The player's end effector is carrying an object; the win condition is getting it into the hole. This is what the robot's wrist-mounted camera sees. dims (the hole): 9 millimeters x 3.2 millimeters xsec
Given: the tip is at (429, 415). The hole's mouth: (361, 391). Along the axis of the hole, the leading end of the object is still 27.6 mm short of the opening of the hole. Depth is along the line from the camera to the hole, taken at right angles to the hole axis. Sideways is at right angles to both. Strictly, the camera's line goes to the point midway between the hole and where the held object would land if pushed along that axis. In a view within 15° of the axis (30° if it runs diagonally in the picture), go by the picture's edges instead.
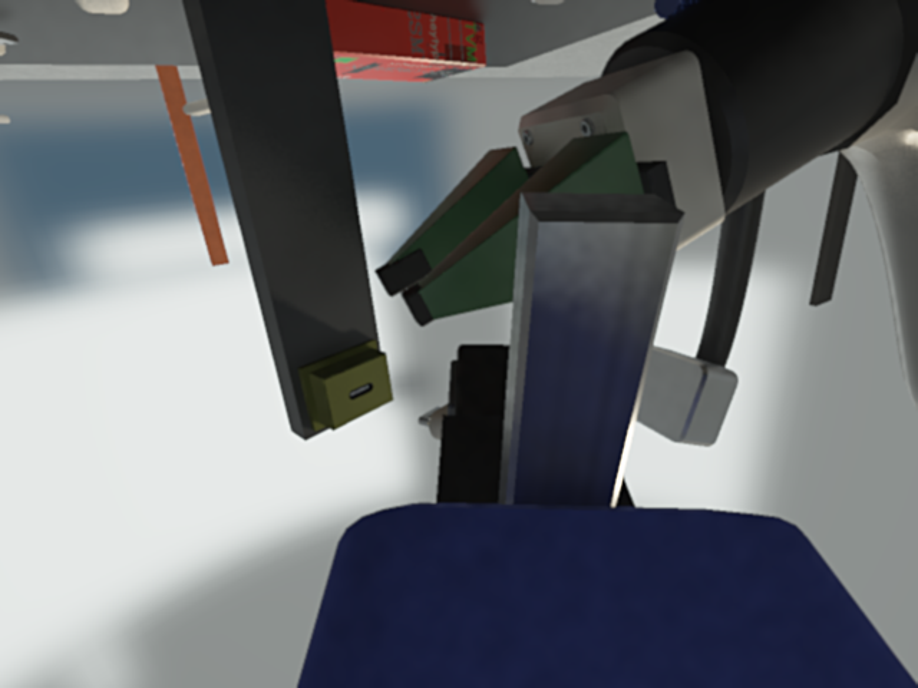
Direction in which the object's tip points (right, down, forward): [-0.67, -0.02, 0.74]
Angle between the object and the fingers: 50.0 degrees
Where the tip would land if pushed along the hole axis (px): (368, 388)
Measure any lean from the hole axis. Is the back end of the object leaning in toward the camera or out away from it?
toward
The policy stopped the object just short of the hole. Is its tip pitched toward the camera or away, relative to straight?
Its tip is pitched away from the camera.
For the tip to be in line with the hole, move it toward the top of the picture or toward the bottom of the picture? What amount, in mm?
Down, 2 mm
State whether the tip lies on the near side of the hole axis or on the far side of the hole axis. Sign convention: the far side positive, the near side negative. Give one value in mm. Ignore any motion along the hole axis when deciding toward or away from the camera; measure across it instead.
+2
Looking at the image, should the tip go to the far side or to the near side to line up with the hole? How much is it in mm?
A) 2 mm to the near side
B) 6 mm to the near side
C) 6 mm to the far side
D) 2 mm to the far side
A
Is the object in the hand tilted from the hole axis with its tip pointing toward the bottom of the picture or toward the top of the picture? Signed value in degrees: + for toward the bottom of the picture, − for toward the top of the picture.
+7.6
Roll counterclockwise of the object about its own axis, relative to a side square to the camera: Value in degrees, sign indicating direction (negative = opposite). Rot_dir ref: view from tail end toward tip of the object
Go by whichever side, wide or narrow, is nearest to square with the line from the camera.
+34.9
